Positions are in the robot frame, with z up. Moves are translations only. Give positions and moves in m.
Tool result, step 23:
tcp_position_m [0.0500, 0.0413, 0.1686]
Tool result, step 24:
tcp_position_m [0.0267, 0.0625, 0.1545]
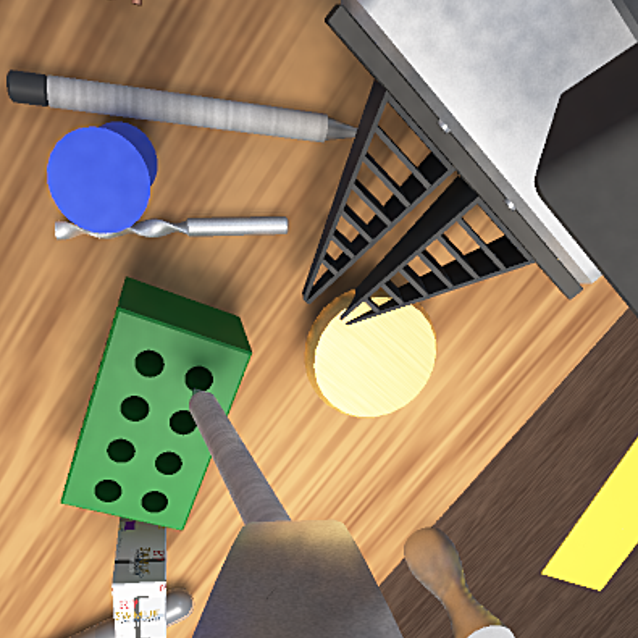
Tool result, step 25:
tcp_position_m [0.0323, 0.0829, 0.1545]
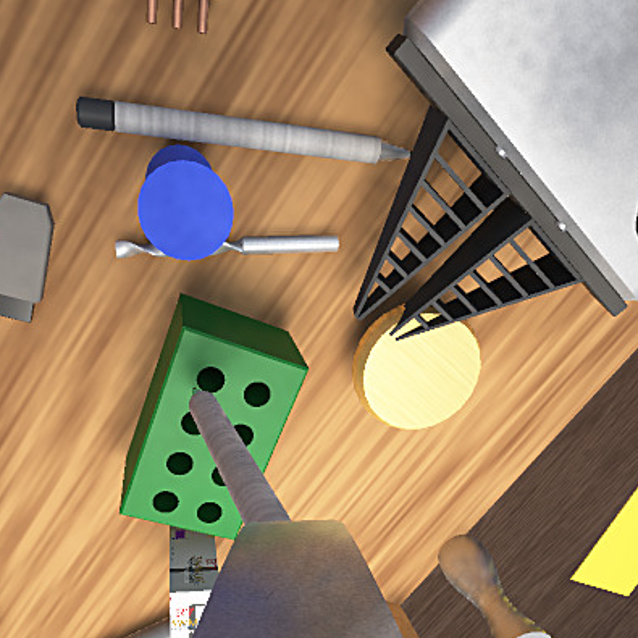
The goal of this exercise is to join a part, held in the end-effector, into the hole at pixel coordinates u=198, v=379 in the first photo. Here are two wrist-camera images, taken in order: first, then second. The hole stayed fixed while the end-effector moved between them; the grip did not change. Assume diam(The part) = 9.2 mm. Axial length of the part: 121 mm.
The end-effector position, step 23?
[0.0500, 0.0413, 0.1686]
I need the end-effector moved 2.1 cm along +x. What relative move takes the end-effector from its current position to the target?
[0.0210, 0.0000, 0.0000]
